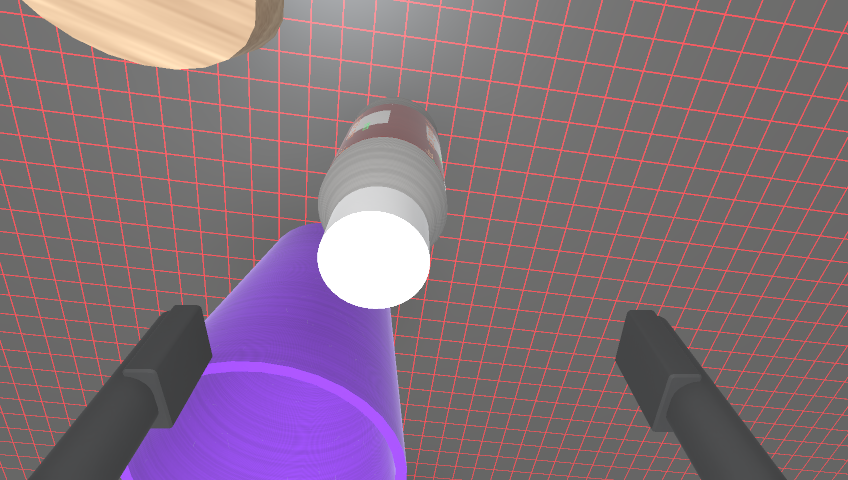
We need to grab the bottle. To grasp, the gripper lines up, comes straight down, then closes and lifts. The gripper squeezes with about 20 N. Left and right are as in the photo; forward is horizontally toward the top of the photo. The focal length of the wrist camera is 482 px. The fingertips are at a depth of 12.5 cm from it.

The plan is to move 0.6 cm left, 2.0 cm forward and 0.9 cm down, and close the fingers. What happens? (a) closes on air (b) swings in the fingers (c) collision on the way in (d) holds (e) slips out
d

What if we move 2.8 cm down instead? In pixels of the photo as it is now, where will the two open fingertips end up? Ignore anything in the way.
[243, 274] and [586, 278]
